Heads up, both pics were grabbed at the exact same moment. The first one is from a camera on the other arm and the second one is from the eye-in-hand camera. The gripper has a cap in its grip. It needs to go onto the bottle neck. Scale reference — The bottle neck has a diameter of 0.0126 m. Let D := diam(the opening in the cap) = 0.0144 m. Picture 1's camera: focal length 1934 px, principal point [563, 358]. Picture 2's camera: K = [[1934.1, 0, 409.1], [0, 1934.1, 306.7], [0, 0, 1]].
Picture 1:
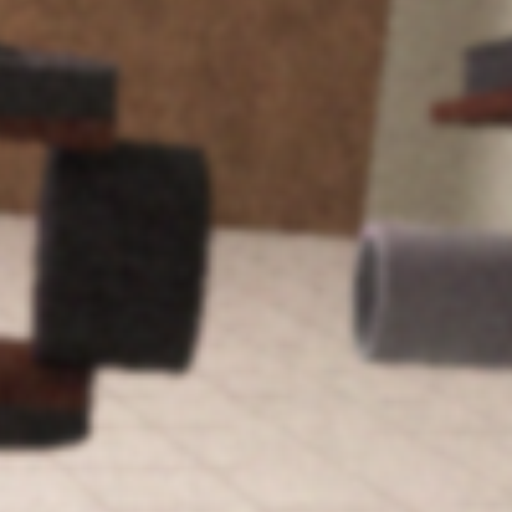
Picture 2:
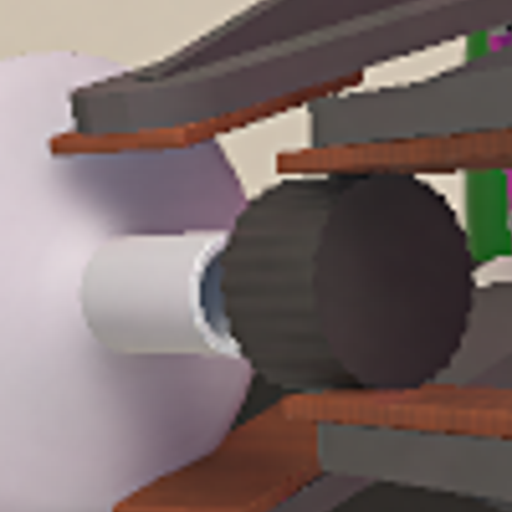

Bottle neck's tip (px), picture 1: [365, 292]
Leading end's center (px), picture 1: [192, 261]
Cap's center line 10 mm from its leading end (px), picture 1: [75, 251]
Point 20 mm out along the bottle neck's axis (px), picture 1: [135, 277]
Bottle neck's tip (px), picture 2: [240, 294]
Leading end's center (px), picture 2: [303, 284]
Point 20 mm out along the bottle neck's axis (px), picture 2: [372, 293]
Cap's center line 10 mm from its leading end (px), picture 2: [375, 282]
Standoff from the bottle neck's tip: 14.7 mm
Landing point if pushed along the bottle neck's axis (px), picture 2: [208, 285]
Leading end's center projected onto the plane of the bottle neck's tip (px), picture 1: [357, 272]
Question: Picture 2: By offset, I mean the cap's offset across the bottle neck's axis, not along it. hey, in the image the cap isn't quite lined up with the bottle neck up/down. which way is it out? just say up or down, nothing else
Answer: up
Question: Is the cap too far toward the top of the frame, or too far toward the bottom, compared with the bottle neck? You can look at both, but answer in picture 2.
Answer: Too far toward the top
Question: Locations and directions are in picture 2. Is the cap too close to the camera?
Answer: Yes.
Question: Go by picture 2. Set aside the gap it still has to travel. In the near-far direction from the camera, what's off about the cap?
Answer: It's too near the camera.
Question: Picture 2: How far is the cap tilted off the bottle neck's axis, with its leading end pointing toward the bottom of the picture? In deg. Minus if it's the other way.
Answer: +1
